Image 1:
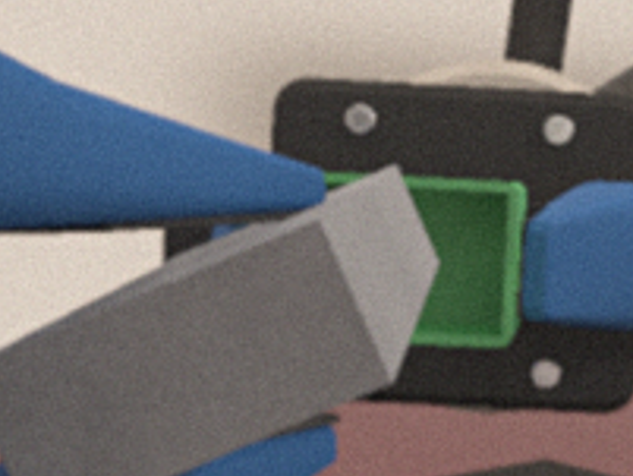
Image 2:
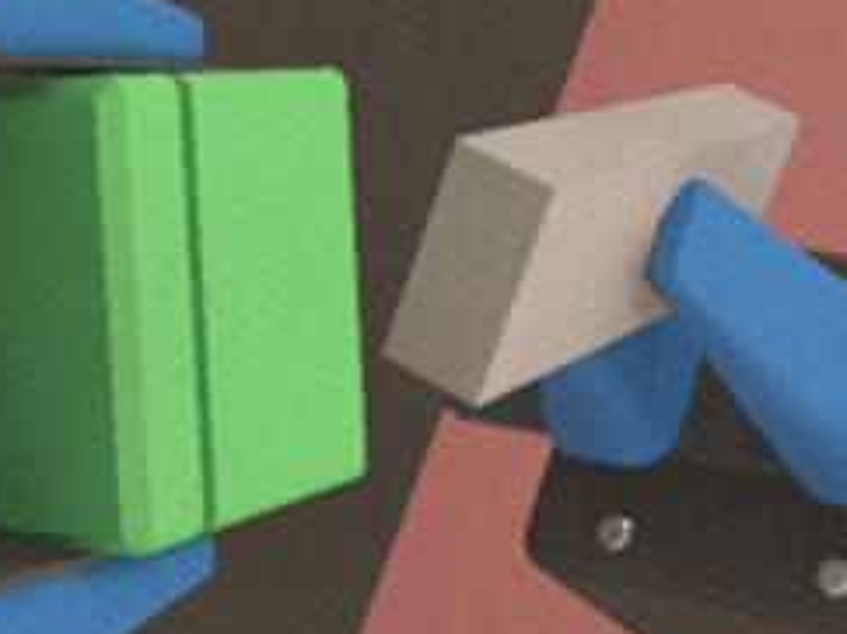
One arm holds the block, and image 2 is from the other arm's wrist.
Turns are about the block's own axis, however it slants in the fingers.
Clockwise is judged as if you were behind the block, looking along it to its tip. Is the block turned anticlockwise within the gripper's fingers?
Yes
